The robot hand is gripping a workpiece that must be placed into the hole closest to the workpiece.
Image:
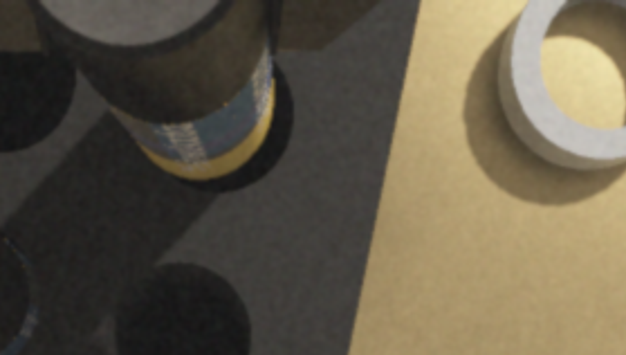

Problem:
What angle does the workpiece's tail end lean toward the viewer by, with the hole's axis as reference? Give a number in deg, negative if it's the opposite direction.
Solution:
5

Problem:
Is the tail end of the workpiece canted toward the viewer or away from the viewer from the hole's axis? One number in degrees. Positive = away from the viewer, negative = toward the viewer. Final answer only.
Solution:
-5

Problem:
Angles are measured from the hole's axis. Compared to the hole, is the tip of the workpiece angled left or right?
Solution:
Right.

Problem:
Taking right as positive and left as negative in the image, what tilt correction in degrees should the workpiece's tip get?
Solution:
-4°
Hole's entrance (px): (219, 115)
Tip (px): (200, 103)
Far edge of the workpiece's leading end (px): (200, 24)
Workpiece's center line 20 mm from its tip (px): (188, 69)
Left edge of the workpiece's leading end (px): (129, 105)
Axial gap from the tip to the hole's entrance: 0.0048 m
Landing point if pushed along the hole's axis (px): (200, 113)
